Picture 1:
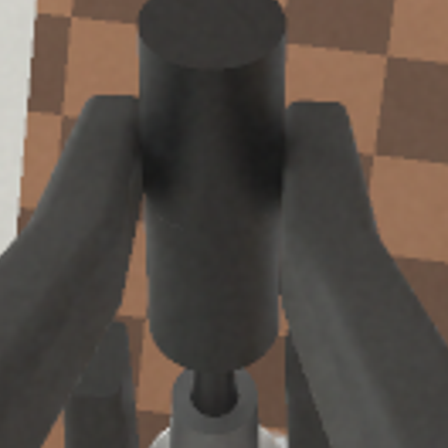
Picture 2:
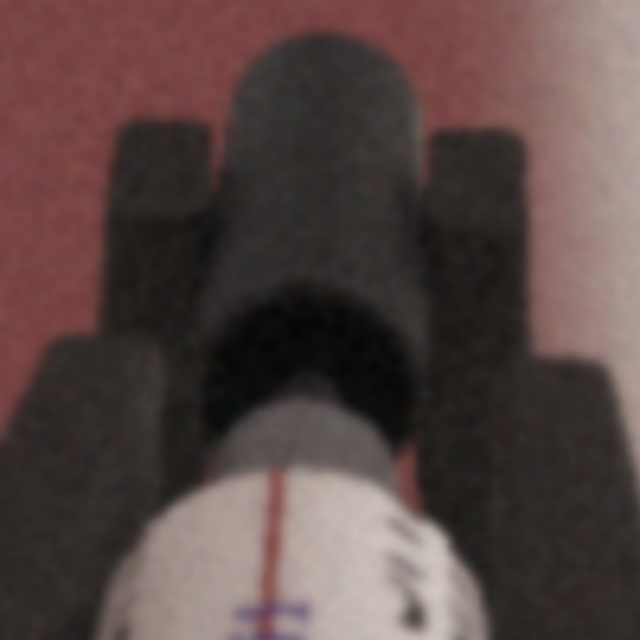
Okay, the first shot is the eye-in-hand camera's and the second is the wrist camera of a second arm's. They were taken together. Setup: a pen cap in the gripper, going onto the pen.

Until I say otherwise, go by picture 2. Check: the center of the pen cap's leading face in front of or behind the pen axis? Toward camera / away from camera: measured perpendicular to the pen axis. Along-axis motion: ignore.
behind

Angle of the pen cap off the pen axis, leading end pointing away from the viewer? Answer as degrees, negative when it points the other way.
3

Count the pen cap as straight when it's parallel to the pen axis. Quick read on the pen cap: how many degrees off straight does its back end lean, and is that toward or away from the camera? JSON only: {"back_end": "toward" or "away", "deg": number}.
{"back_end": "toward", "deg": 3}
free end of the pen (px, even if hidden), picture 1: (213, 337)
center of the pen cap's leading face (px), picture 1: (214, 321)
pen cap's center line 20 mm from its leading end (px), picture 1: (213, 191)
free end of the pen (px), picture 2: (308, 401)
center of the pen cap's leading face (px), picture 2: (307, 393)
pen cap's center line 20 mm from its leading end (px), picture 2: (316, 252)
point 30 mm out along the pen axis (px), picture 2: (320, 210)
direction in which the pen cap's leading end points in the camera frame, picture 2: [-0.02, 0.27, -0.96]
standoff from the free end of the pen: 6.0 mm
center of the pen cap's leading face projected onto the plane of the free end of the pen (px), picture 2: (304, 437)
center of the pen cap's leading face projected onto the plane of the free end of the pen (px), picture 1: (214, 354)
